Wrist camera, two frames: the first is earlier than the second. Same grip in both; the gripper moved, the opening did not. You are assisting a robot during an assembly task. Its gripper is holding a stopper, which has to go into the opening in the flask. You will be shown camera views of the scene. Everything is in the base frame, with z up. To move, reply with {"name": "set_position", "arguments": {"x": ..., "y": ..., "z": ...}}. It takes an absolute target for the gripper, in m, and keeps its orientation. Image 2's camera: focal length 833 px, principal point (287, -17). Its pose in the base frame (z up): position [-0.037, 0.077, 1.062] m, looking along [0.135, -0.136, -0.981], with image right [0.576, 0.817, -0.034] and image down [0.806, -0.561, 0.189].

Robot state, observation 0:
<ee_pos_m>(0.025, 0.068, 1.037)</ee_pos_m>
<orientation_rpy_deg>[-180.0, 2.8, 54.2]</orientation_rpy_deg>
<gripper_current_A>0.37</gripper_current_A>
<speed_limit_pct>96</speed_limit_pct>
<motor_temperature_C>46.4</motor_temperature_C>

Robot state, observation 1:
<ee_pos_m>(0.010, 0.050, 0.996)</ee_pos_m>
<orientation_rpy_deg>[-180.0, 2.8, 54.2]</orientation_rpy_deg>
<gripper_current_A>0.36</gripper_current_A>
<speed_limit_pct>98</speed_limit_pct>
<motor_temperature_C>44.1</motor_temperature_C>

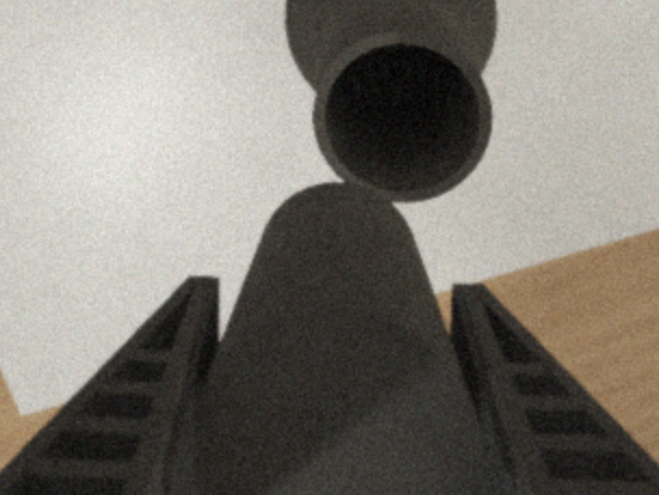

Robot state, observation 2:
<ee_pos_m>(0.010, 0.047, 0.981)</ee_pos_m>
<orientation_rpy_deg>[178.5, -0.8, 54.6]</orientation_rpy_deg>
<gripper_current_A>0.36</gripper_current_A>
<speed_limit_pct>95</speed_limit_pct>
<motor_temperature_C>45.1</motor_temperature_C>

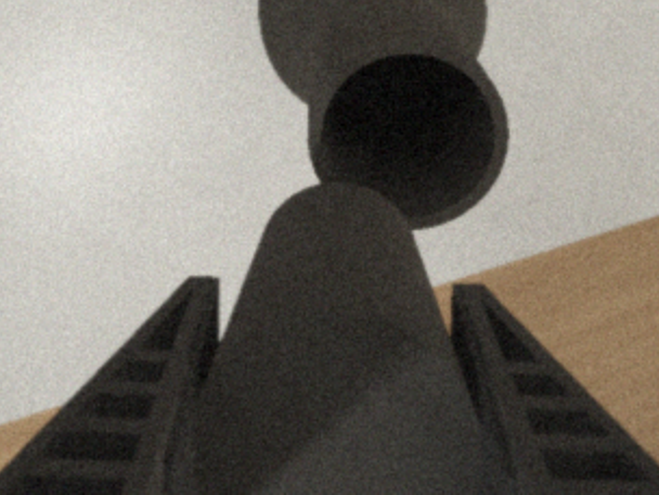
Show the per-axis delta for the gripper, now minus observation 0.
(-0.015, -0.021, -0.056)
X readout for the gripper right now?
0.010
